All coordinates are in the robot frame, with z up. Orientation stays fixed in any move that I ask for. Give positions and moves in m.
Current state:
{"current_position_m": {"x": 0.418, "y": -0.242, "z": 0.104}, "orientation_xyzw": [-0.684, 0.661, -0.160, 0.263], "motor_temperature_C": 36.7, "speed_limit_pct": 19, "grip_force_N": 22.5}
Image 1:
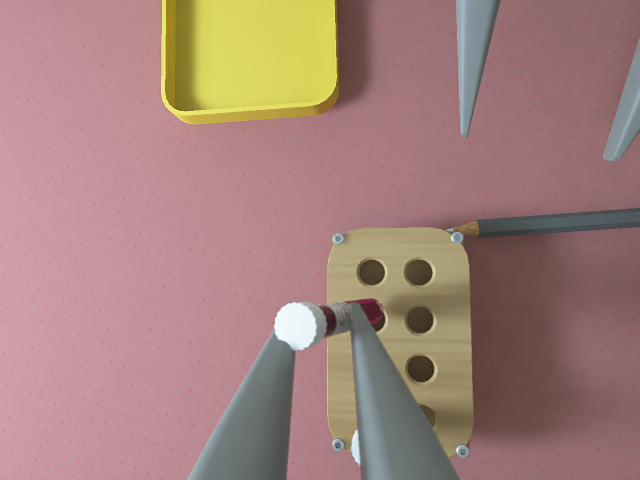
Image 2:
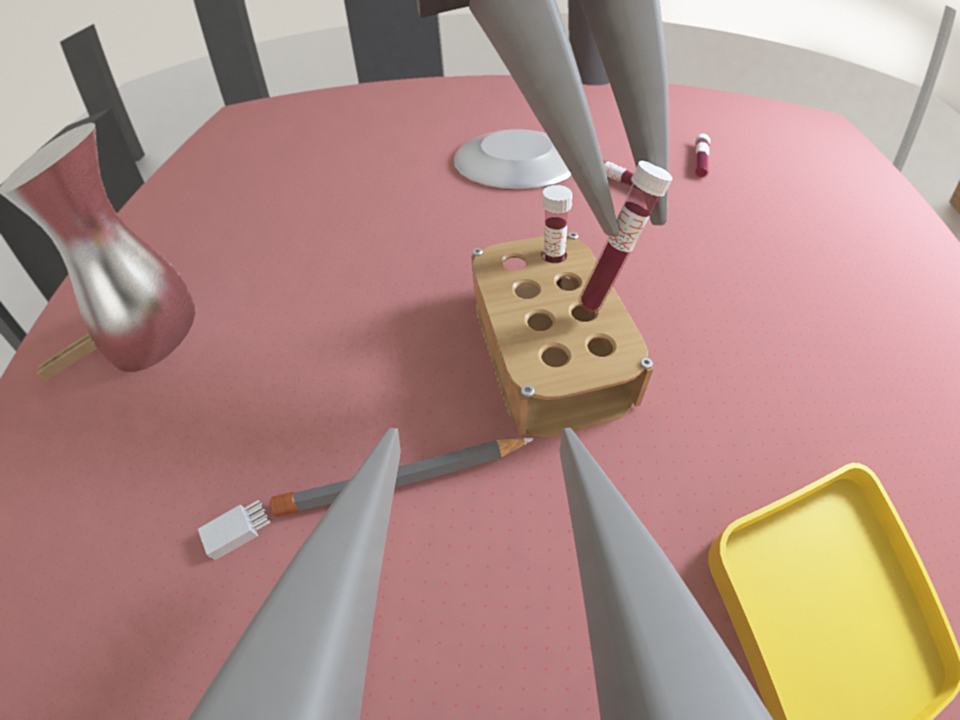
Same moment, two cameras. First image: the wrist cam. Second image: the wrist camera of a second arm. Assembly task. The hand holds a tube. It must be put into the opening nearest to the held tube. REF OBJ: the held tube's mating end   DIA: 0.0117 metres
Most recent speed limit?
19%
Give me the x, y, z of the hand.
{"x": 0.418, "y": -0.242, "z": 0.104}
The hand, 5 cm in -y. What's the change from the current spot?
{"x": 0.000, "y": -0.050, "z": 0.000}
